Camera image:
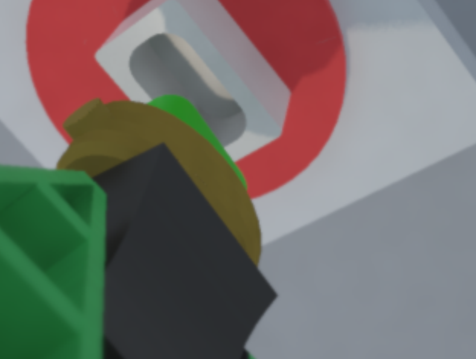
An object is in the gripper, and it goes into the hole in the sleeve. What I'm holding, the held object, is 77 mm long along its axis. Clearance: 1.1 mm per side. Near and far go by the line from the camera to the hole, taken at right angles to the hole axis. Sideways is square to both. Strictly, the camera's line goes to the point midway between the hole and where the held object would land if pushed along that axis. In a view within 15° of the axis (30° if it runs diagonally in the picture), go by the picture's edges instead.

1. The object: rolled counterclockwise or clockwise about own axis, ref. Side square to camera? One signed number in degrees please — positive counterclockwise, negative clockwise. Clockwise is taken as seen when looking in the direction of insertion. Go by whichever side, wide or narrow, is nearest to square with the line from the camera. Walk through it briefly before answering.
Across its tip, its midline runs from [154, 100] to [228, 201]
Square to the camera, that would run from [131, 125] to [253, 178]
So it's rolled about 35° clockwise
So: -35
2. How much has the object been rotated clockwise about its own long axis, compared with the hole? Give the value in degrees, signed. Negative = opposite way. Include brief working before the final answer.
Across its tip, its midline runs from [154, 100] to [228, 201]
Matched to the hole, that would run from [150, 102] to [232, 199]
So it's rolled about 5° clockwise
So: 5
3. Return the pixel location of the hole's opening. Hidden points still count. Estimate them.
[187, 94]
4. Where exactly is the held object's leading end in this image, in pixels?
[192, 152]
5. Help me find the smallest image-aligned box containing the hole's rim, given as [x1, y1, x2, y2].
[129, 33, 246, 150]
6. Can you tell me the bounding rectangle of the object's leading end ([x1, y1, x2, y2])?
[138, 95, 245, 205]
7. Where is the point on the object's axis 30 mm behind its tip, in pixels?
[134, 286]
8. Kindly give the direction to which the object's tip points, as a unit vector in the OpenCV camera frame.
[0.23, -0.44, 0.87]
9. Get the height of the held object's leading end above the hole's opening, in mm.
15.2 mm
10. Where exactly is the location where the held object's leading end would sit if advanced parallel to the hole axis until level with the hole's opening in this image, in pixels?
[212, 105]
